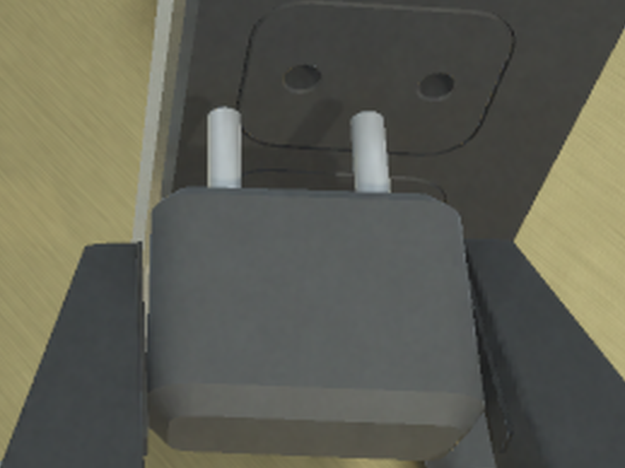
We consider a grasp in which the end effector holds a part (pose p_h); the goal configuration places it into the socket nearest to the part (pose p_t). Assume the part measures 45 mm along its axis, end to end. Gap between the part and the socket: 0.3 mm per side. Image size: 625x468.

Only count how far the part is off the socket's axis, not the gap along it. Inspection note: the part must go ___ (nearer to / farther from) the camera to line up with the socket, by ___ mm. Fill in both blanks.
Farther from, 5 mm
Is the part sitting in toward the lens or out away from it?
in
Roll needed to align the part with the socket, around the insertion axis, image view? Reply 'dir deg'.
cw 3.5
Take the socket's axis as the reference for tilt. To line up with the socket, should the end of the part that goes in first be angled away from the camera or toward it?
away
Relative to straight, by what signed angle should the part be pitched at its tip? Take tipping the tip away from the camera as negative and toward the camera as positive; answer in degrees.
-8.1°
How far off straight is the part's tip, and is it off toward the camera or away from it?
8.1°, toward the camera
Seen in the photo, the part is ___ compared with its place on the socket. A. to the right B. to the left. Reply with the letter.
B
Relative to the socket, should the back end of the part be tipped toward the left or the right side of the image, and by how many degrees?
Toward the right side, 2.4 degrees
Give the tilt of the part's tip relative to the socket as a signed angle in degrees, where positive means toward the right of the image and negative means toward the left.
+2.4°
